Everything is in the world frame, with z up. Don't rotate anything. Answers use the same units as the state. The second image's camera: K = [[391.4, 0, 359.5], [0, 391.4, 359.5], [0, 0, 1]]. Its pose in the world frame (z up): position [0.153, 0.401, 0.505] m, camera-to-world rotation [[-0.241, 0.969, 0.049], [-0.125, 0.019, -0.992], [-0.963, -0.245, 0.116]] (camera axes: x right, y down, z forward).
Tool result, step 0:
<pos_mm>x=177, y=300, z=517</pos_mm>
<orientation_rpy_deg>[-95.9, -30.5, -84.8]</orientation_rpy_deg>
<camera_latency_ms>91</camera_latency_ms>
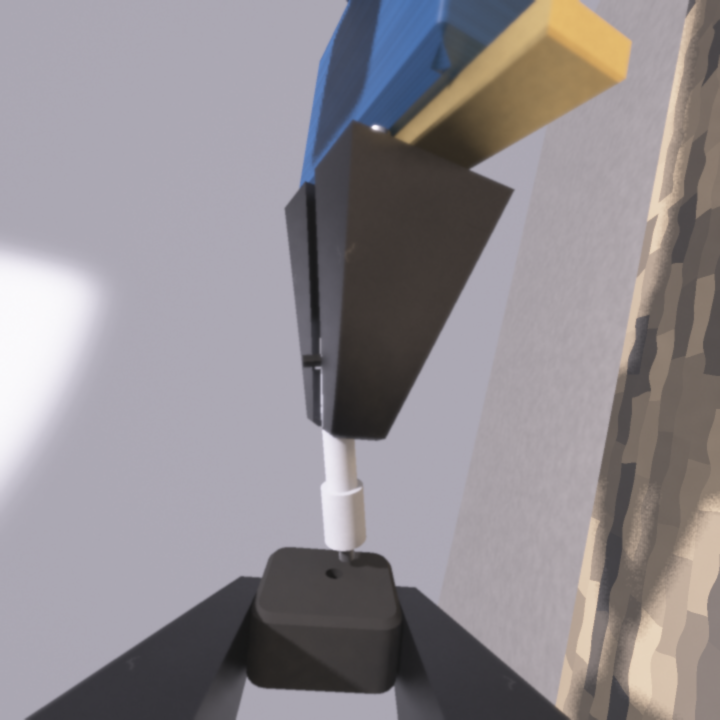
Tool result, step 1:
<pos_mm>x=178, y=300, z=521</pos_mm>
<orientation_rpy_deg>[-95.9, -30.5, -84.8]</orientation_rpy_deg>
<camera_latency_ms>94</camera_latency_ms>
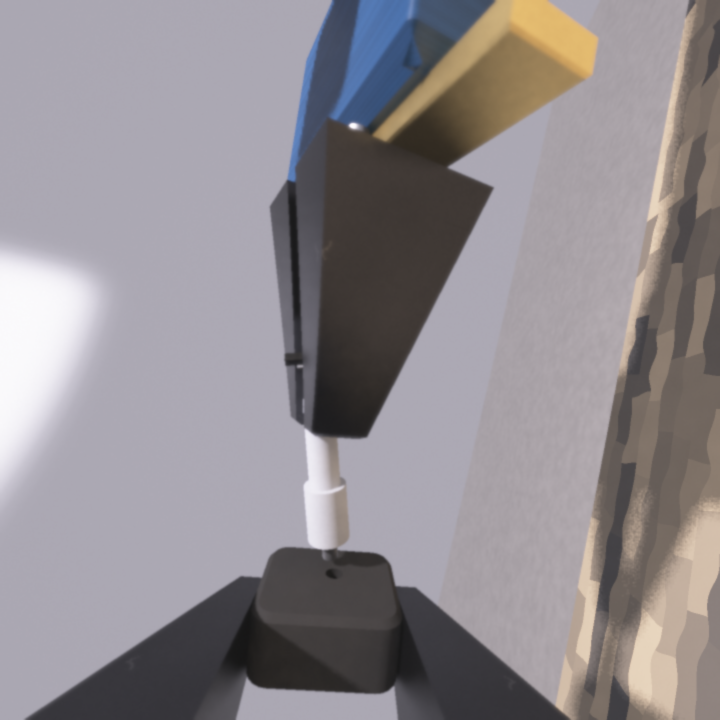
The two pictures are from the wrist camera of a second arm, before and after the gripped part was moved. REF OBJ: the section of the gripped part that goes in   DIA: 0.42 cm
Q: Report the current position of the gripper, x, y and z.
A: x=178, y=300, z=521
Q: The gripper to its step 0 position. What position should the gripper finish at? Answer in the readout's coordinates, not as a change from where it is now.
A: x=177, y=300, z=517
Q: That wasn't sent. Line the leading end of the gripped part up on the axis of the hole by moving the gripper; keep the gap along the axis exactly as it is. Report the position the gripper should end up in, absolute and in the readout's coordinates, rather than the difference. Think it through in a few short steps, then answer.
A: Now at x=178, y=300, z=521
Move by x=0, y=4, z=-2
x: 178 + 0 = 178
y: 300 + 4 = 304
z: 521 - 2 = 519
=> x=178, y=304, z=519
